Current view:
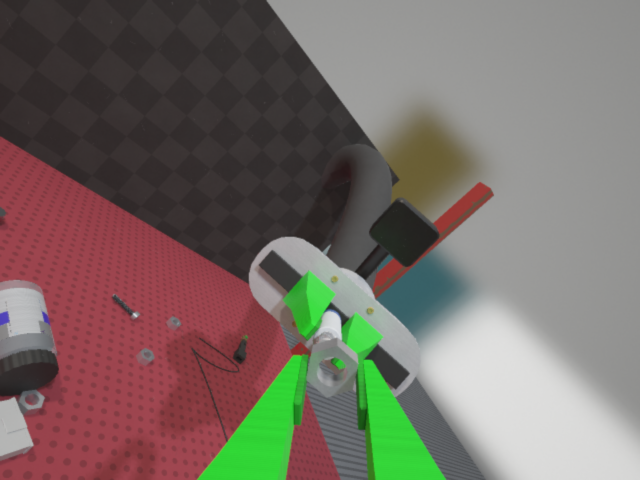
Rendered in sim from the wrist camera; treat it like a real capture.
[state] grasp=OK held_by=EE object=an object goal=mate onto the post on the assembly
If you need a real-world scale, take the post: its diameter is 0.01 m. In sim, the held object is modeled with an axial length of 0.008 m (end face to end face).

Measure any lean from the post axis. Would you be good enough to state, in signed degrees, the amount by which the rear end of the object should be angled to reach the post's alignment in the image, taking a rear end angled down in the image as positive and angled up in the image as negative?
-7.1°
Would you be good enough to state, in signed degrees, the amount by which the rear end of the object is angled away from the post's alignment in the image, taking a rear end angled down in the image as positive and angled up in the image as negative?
+7.1°
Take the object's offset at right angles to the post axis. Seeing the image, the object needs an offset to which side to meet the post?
The left
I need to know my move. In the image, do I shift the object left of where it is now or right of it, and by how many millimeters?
Left of it, 3.2 mm
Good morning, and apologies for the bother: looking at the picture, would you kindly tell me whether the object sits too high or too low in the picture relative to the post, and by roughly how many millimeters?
Too high, by 3.5 mm
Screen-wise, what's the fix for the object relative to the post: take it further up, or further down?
Take it further down on the screen.
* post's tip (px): [326, 349]
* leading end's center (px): [332, 361]
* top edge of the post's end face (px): [326, 338]
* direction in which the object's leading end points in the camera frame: [0.06, -0.10, 0.99]
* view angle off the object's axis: 22.9 deg
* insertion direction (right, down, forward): [0.05, 0.03, 1.00]
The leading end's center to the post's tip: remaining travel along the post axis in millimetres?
Hard to tell from nearly end-on: probably 21 to 38 mm. A side view would help.
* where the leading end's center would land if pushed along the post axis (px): [333, 341]
